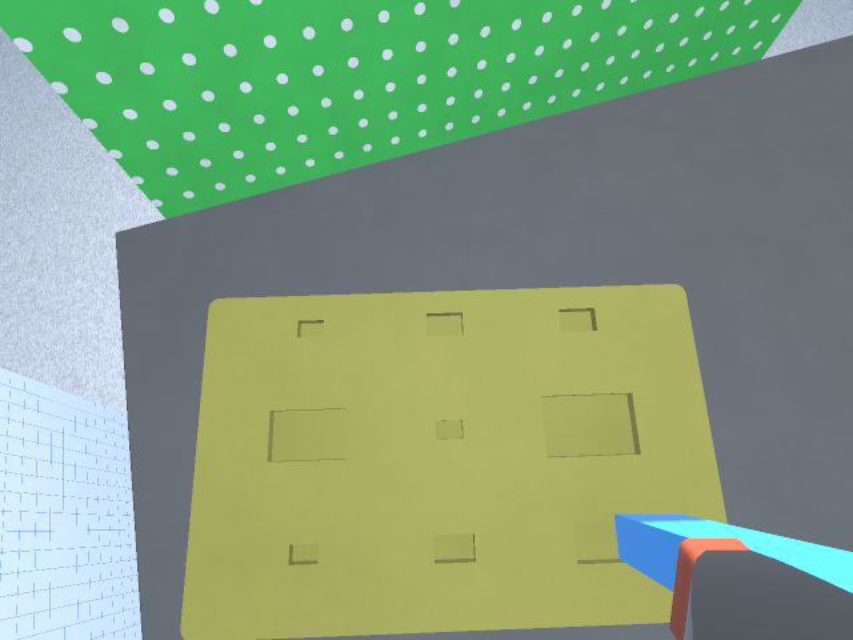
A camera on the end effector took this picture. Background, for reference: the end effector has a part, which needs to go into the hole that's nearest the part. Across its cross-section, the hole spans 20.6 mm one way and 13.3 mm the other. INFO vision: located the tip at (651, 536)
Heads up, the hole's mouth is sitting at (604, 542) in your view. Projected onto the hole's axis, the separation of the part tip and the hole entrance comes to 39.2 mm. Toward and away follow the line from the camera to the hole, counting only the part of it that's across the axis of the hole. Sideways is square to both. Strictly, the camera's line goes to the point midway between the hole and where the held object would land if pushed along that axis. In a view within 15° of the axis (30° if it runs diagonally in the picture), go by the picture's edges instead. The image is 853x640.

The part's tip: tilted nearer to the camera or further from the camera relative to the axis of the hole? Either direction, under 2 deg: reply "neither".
further
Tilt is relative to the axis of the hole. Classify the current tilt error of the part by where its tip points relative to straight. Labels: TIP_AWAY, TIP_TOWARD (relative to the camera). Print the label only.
TIP_AWAY
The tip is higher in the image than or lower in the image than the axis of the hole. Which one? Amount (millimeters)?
9 mm higher
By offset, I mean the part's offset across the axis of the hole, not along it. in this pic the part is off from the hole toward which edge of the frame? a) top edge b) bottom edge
a
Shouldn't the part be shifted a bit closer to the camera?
No
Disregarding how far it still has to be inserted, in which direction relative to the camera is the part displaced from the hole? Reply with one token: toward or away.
toward
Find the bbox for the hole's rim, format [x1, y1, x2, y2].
[573, 521, 635, 564]
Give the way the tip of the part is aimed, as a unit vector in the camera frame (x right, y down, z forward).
[0.08, 0.31, 0.95]
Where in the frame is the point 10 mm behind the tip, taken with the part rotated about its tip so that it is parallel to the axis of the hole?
(671, 545)
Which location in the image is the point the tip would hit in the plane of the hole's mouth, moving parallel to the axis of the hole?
(596, 510)
